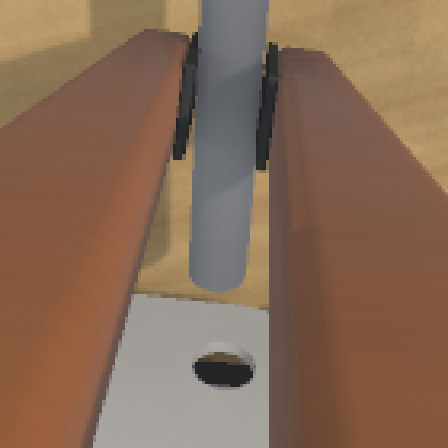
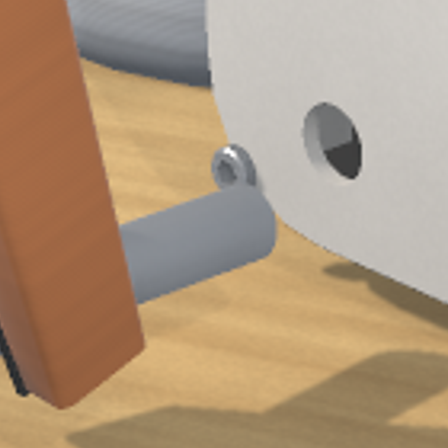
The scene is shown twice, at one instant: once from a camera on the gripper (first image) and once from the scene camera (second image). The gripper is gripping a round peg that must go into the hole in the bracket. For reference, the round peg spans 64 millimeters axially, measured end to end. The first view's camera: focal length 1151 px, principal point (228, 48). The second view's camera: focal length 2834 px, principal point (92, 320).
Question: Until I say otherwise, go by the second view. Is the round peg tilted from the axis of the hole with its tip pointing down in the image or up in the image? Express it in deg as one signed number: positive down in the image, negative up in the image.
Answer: +1
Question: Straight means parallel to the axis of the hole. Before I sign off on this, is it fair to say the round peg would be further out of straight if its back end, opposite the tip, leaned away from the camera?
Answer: No
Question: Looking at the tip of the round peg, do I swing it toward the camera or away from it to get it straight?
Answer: Toward
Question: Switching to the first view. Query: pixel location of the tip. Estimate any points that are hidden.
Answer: (217, 273)
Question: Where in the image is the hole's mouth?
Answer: (223, 365)
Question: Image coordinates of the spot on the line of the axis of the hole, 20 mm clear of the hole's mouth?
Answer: (237, 262)
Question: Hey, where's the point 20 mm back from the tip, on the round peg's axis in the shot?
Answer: (223, 166)
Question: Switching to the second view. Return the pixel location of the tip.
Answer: (252, 220)
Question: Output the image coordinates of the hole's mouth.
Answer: (332, 144)
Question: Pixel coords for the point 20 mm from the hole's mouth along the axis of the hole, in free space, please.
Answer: (194, 195)
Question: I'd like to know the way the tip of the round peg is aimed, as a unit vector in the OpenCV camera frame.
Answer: [0.75, -0.28, 0.61]
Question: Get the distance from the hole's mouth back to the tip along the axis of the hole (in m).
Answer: 0.014
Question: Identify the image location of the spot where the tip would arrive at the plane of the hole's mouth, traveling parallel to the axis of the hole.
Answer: (348, 183)
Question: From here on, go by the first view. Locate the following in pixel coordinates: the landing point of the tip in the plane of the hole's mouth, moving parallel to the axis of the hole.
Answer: (208, 344)
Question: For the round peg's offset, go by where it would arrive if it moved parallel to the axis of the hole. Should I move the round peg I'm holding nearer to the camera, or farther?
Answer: I should move it nearer.
